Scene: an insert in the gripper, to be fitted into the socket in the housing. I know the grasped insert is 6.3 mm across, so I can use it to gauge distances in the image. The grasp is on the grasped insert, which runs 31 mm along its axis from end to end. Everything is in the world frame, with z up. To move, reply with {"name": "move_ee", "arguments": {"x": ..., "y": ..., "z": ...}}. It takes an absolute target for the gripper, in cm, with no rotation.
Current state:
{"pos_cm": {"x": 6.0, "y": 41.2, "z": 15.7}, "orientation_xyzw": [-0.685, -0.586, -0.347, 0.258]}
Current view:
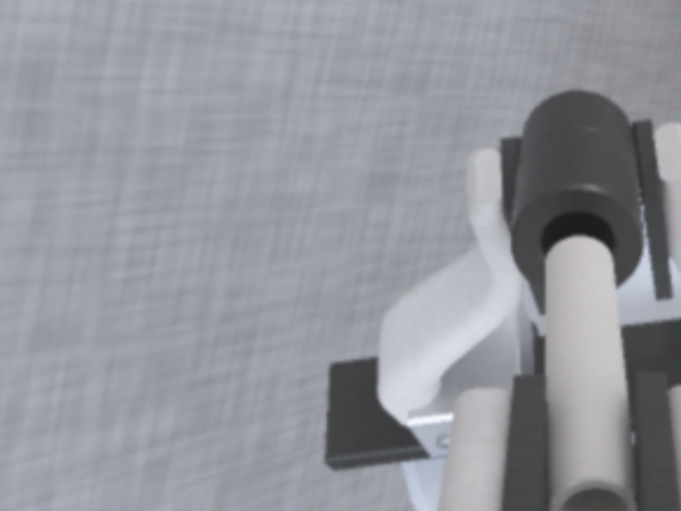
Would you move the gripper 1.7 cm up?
{"name": "move_ee", "arguments": {"x": 6.0, "y": 41.2, "z": 17.4}}

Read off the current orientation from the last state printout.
[-0.685, -0.586, -0.347, 0.258]
